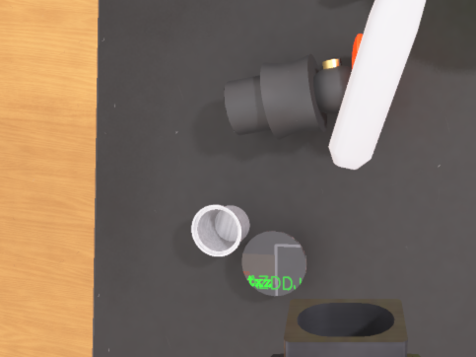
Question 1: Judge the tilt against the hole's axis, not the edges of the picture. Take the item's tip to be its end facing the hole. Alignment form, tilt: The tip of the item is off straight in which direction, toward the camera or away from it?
The tip is off straight by 17° away from the camera.
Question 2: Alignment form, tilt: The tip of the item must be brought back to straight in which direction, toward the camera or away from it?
The tip must be brought back 17° toward the camera.
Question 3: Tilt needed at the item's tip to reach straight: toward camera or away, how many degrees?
Toward, 17°
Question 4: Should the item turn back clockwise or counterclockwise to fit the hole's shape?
clockwise
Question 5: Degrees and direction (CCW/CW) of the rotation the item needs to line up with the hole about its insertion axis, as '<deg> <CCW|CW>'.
7 CW
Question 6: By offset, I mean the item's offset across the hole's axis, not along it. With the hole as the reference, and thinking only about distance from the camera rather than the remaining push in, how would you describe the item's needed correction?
Closer to the camera
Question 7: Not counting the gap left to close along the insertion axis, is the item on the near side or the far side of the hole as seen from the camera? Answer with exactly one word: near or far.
far
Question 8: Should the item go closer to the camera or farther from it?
Closer
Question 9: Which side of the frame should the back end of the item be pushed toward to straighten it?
Left
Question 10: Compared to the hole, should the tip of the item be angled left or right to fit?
Right.
